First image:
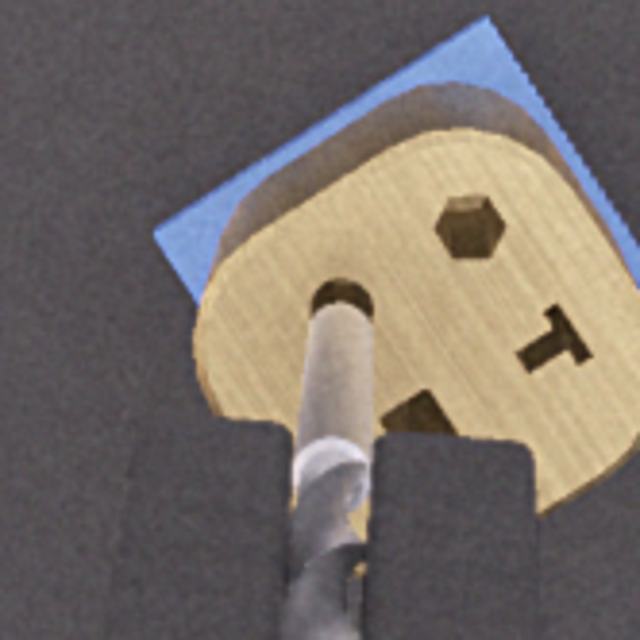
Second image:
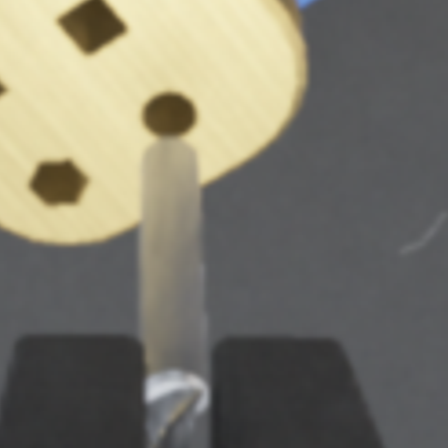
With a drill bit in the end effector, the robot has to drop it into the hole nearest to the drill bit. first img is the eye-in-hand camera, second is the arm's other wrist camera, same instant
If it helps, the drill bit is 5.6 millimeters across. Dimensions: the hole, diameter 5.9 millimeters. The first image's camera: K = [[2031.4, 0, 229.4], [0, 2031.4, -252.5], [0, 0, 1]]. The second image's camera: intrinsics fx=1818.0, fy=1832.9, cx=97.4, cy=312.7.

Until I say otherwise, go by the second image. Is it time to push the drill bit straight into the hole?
Yes. It's lined up and straight, so slide it straight in.
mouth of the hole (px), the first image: (341, 309)
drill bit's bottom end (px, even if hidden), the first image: (340, 333)
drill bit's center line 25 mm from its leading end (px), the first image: (334, 433)
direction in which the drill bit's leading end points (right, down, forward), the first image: [0.07, -0.01, 1.00]
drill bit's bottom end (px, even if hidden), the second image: (170, 157)
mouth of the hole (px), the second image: (169, 115)
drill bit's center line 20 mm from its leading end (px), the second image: (172, 289)
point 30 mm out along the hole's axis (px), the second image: (172, 309)
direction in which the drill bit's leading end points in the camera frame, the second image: [0.02, -0.64, 0.77]
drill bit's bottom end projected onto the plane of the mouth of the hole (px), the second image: (169, 115)
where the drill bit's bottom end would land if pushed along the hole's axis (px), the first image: (341, 309)
